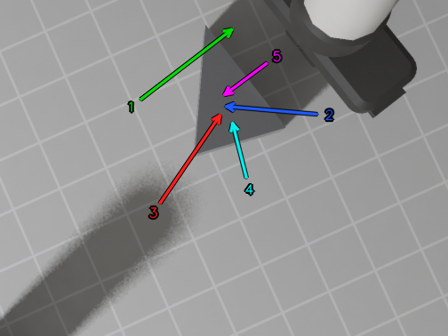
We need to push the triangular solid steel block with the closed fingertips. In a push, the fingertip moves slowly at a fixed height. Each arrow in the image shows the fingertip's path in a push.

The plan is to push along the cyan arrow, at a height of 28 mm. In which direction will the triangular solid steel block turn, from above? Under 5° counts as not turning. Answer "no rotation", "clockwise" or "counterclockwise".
no rotation
